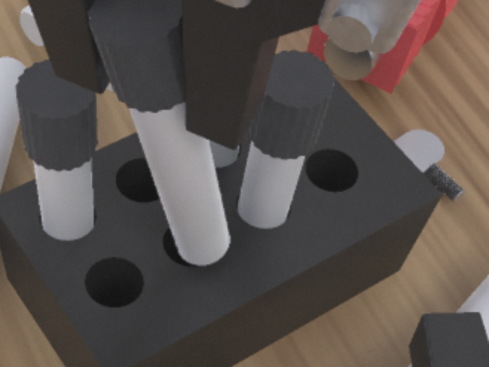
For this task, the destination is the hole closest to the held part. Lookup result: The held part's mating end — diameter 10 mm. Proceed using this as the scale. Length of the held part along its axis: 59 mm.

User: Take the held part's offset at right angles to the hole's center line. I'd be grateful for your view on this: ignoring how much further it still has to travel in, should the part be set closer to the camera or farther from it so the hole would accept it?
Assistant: farther
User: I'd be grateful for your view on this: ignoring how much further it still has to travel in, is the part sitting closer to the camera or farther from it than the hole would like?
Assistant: closer
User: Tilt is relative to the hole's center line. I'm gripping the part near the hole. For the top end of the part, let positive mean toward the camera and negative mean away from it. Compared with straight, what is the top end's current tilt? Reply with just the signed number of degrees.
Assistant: 7.3
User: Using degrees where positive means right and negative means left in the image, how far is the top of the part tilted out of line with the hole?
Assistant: -12.4°
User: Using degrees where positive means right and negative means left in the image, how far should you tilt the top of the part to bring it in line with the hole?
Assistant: 12.4°
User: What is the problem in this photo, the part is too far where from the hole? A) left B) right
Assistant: B
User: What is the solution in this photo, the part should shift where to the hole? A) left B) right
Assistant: A
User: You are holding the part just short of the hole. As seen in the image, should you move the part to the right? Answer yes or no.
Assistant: No
